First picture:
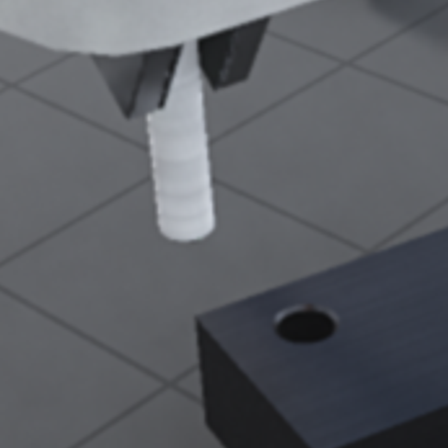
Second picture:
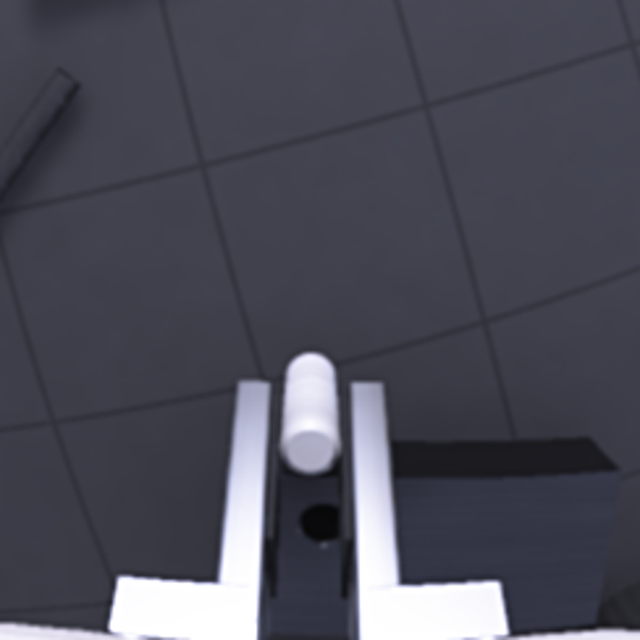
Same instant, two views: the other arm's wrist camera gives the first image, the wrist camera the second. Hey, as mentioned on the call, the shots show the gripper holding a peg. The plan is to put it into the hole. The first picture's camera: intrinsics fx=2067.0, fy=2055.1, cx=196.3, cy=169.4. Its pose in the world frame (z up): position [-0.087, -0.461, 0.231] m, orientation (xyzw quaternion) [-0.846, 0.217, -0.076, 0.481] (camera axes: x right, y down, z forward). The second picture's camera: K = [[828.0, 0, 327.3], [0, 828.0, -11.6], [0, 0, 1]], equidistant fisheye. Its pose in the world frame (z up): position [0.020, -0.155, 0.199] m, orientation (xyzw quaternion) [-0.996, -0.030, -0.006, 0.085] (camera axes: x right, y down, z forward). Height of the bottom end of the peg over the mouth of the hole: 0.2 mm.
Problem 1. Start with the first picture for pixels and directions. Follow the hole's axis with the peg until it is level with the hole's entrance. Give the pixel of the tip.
(187, 232)
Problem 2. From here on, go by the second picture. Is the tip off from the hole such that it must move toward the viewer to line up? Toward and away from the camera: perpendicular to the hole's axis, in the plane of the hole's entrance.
No
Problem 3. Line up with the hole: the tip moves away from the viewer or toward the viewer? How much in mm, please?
32.9 mm away
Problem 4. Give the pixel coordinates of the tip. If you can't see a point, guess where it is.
(310, 374)
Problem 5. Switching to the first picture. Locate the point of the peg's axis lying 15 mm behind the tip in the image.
(179, 153)
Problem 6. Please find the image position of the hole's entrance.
(306, 323)
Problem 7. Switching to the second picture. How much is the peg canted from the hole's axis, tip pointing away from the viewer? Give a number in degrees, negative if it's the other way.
0
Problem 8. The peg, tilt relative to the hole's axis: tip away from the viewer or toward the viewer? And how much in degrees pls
0°
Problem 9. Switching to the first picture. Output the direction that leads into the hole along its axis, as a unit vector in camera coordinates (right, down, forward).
[0.08, 0.85, 0.53]
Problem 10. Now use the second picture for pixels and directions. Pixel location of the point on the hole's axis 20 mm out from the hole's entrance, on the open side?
(324, 573)
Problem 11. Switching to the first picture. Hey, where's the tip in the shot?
(187, 231)
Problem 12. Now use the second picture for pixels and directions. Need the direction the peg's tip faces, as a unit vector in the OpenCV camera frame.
[-0.02, 0.18, 0.98]
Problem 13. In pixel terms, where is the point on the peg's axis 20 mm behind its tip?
(310, 407)
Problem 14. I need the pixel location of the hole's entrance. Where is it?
(323, 525)
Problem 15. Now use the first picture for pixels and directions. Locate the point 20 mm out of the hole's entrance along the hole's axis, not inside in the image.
(299, 214)
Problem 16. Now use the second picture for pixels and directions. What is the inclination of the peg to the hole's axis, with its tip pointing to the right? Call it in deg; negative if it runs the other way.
0
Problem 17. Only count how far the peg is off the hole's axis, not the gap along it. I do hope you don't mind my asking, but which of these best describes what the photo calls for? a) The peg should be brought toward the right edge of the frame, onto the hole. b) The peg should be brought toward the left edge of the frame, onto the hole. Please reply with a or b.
a
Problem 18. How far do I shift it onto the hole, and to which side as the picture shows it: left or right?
1.9 mm to the right
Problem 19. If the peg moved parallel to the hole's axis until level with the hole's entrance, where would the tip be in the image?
(310, 374)
